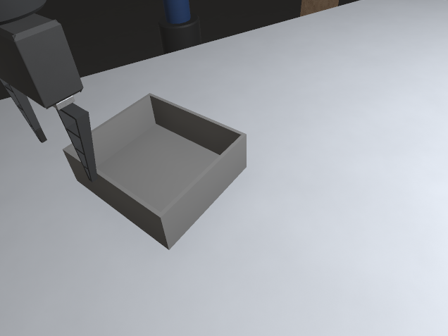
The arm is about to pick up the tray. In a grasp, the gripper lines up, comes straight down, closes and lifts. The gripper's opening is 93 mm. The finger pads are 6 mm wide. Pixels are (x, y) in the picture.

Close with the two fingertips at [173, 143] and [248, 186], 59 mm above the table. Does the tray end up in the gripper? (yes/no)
no
